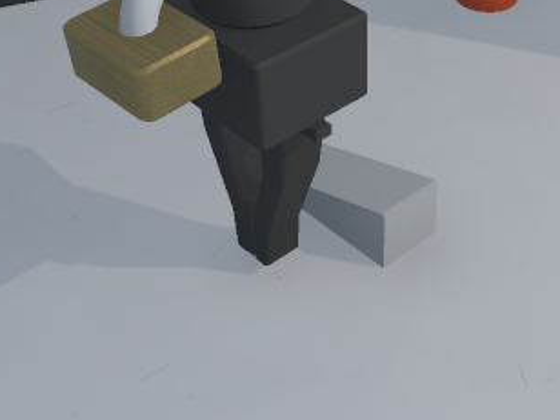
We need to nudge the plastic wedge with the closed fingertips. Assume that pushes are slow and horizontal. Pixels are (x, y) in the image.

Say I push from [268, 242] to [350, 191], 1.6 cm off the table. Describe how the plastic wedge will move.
It slides along with almost no turn.

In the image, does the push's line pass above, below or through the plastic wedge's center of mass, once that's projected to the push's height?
Through it
